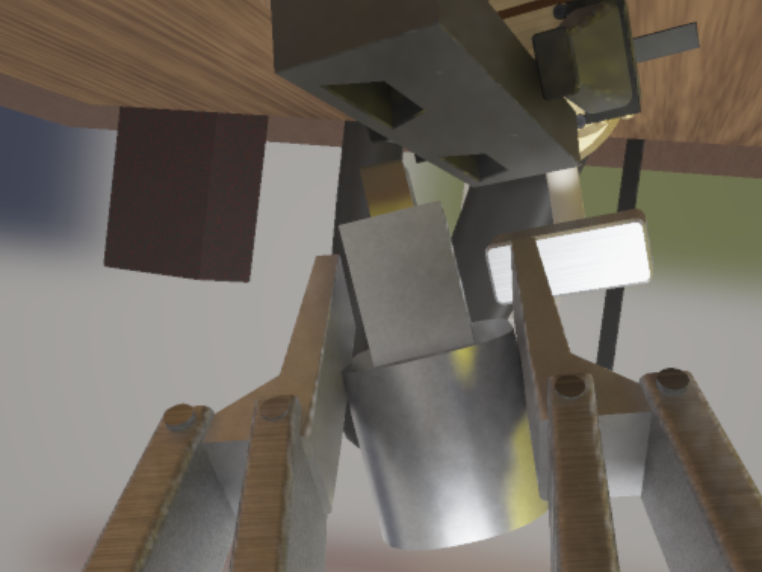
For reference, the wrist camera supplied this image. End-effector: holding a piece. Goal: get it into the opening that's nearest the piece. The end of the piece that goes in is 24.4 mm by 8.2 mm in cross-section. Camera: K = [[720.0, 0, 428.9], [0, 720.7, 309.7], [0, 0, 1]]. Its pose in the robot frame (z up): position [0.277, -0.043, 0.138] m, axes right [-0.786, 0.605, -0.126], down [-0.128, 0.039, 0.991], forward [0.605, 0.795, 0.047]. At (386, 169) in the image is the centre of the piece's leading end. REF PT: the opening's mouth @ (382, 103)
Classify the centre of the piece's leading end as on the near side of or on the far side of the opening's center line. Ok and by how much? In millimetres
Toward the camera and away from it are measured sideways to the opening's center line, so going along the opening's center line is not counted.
Far side, 2.2 mm

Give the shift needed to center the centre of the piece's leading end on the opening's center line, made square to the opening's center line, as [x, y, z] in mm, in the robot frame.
[-1.5, -1.6, -0.4]

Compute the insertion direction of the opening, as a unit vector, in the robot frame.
[0.25, 0.00, -0.97]

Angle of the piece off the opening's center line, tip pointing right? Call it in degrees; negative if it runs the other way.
-10

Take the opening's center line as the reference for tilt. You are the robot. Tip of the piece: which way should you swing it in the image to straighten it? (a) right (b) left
a

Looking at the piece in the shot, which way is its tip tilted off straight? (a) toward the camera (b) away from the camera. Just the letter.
a

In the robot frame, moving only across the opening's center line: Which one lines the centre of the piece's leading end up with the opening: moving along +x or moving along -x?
-x

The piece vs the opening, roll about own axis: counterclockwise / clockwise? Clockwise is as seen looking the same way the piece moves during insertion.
Clockwise

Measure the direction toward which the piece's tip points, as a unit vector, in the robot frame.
[0.28, -0.23, -0.93]

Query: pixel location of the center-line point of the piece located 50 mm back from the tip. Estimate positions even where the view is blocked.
(443, 402)

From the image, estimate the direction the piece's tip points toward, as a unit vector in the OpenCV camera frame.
[-0.24, -0.97, -0.06]

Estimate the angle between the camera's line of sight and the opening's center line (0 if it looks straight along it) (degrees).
68°
